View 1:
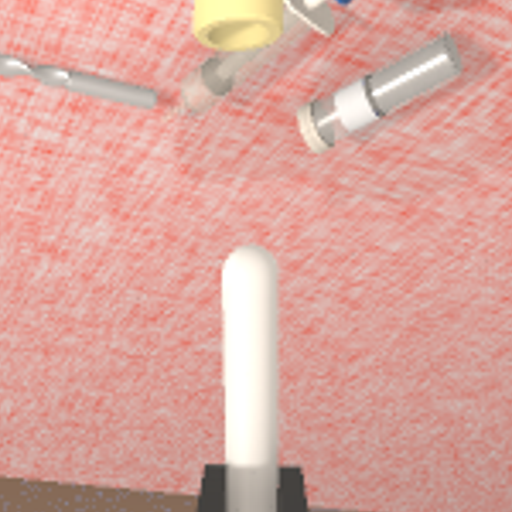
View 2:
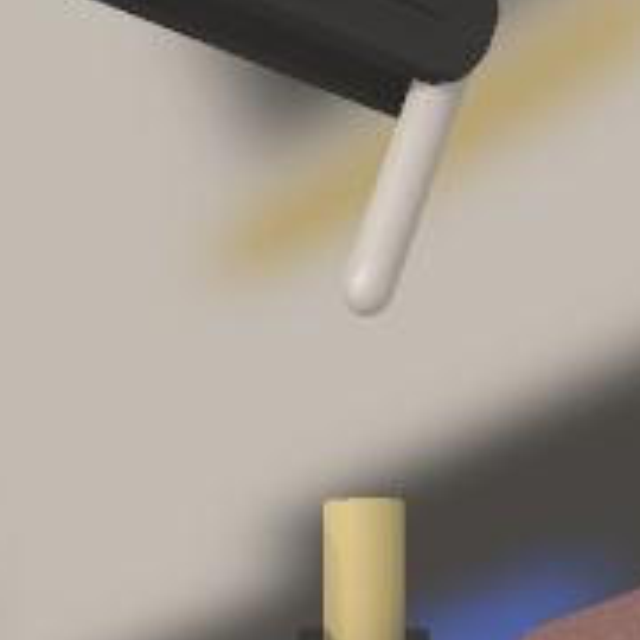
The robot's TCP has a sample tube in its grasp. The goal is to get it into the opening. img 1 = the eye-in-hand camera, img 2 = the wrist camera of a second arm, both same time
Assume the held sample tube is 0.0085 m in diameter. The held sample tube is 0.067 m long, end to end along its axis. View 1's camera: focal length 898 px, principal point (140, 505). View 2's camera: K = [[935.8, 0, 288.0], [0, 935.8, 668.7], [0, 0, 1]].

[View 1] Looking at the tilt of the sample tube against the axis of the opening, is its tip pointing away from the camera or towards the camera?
towards

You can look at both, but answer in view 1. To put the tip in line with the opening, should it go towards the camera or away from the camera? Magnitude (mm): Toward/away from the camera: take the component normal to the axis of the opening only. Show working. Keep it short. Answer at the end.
View 1: tip at (250, 245), opening at (238, 35)
View 2: tip at (359, 313), opening at (363, 501)
Let g be the gap along the axis, d the offset away from view 1's camera, and s the offset to the right in view 1
s ≈ 2.1 mm
In view 1 it looks 27.8 mm out along the axis: 0.94 g + 0.35 d = 27.8
In view 2 it looks -0.7 mm across the axis (right is positive): 0.97 d - 0.23 s = -0.7
Solving: g = 29.7 mm, d = -0.2 mm
Answer: away, 0.2 mm

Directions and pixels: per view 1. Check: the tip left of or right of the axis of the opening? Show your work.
Tip at (250, 245), opening at (238, 35)
Gap along the axis ≈ 29.7 mm
Pushed straight in, it lands at (253, 33)
Its miss has a component of 14.9 px right
Scale that way ≈ 6.98 px/mm
Offset = 14.9 / 6.98 = 2.1 mm
Answer: right

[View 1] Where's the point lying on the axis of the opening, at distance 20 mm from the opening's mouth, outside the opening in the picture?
(236, 178)

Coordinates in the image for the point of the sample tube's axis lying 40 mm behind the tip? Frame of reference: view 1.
(251, 487)

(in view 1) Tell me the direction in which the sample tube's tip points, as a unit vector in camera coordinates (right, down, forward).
[-0.06, -0.89, -0.46]

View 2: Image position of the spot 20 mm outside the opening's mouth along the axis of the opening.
(363, 373)

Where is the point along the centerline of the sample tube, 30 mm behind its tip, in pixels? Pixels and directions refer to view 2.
(422, 133)

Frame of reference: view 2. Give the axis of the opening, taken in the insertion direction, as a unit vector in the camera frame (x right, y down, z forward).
[0.01, 0.99, 0.11]

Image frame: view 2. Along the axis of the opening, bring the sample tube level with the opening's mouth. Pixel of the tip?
(358, 501)
